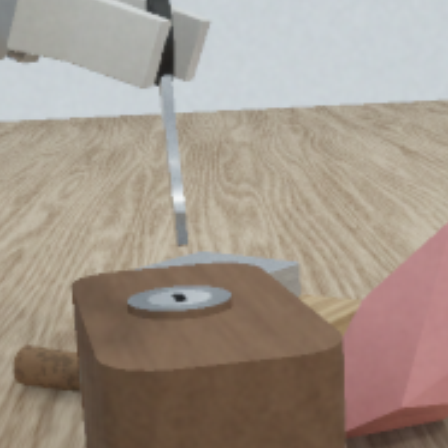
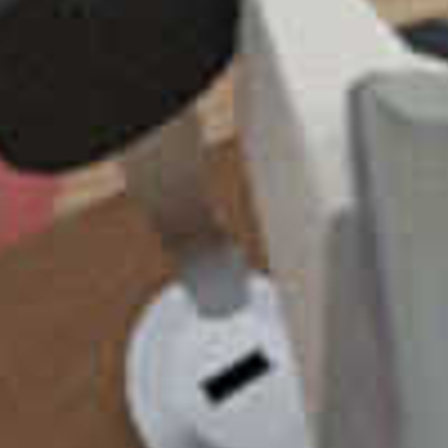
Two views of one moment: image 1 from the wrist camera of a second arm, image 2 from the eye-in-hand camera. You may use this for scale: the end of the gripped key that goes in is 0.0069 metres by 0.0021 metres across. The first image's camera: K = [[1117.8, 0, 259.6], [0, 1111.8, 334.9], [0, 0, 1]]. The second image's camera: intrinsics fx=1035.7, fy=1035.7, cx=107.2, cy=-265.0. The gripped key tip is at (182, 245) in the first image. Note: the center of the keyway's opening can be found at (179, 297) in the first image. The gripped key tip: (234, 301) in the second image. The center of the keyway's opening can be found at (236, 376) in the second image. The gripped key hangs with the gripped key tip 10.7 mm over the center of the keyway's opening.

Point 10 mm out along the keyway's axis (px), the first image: (176, 249)
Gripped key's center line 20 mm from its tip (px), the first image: (172, 147)
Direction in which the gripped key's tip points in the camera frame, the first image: [0.11, 0.99, -0.03]
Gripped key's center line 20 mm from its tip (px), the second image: (186, 200)
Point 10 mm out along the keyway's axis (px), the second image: (243, 318)
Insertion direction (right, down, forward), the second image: [0.00, 0.86, 0.52]
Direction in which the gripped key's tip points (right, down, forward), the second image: [0.27, 0.74, 0.62]
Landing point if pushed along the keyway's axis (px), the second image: (227, 364)
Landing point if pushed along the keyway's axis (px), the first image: (185, 297)

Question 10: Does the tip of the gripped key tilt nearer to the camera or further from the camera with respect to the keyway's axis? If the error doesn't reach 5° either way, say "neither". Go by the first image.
Nearer

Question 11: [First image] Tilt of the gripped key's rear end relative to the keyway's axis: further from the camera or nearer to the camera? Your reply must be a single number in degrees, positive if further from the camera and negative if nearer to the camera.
17

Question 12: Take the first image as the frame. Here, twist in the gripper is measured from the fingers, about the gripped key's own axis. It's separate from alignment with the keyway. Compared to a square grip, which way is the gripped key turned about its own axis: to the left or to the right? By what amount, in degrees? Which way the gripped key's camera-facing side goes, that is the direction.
28° right

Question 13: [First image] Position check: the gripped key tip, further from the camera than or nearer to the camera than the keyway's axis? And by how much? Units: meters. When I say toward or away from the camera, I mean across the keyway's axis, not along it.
0.0003 m further

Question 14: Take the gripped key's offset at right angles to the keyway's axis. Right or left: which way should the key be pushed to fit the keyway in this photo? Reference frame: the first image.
It should be pushed to the left.

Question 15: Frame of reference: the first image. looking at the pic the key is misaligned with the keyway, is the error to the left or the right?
to the right

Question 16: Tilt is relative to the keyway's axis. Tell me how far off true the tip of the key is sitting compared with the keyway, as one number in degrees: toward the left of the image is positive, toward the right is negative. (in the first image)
-2°

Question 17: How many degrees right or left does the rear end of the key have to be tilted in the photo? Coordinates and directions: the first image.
2° right.
